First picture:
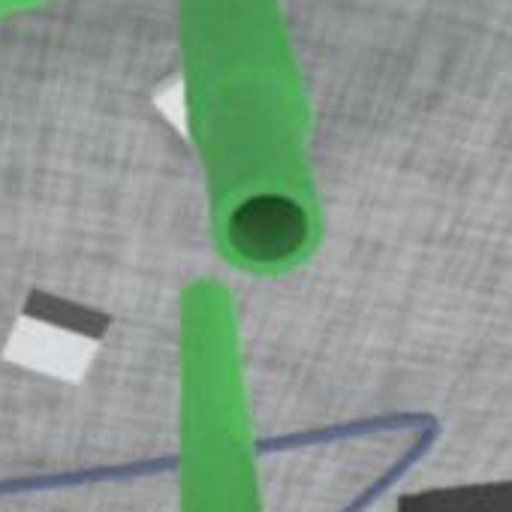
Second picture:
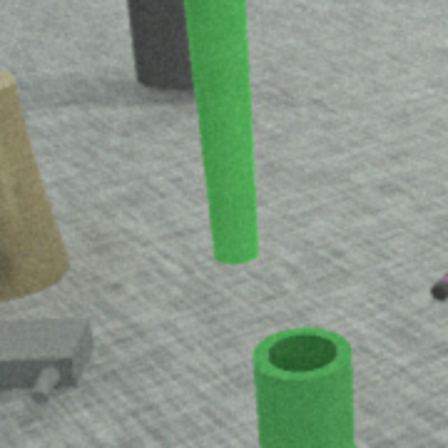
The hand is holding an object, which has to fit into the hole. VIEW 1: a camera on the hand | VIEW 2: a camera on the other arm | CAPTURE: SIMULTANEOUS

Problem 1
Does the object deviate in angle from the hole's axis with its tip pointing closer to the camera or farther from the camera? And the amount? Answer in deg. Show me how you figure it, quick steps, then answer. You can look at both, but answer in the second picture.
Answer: If it were straight, the object would be seen about 64° from end-on
It's seen about 64° from end-on
Its back end leans 64 - 64 = 0°
Final answer: 0°
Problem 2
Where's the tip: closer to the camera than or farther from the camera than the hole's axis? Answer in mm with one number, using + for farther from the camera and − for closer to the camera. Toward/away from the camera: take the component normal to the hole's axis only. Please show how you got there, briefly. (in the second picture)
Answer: The second picture: tip at (236, 254), hole at (302, 352)
The first picture: tip at (206, 300), hole at (267, 228)
Let g be the gap along the axis, d the offset away from the second picture's camera, and s the offset to the right in the second picture
s ≈ -9.3 mm
In the second picture it looks 15.7 mm out along the axis: 0.85 g + 0.53 d + 0.02 s = 15.7
In the first picture it looks 7.6 mm out along the axis: 0.55 g - 0.49 d + 0.68 s = 7.6
Solving: g = 21.4 mm, d = -4.4 mm
Final answer: -4.4
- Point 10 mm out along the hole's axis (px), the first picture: (274, 268)
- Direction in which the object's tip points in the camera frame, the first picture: [-0.02, -0.56, 0.83]
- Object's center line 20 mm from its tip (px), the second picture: (226, 131)
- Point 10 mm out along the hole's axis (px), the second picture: (299, 300)
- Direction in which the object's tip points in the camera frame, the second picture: [-0.01, 0.90, 0.44]
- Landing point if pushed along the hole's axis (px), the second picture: (246, 372)
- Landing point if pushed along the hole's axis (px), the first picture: (200, 211)
